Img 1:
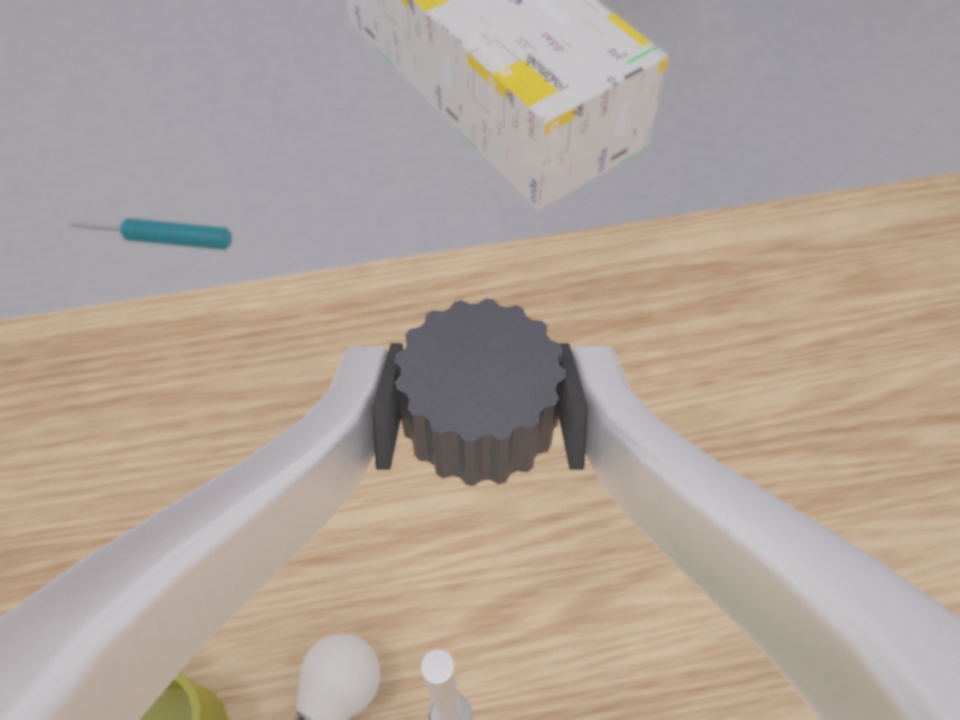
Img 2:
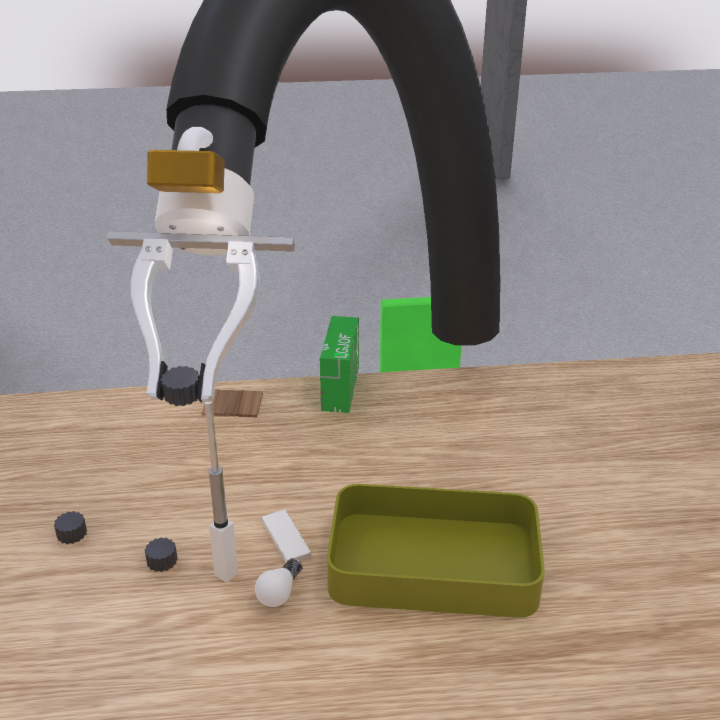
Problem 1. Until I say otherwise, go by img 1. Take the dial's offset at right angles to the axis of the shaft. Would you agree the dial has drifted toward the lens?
No

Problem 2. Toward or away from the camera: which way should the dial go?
Toward the camera

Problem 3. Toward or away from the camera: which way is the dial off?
Away from the camera

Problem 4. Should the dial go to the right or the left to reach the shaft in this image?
The left

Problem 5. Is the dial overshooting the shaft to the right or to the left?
right

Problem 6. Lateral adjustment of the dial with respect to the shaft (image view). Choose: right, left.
Left

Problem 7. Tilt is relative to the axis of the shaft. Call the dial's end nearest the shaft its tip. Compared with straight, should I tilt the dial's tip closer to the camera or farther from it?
Farther from the camera.
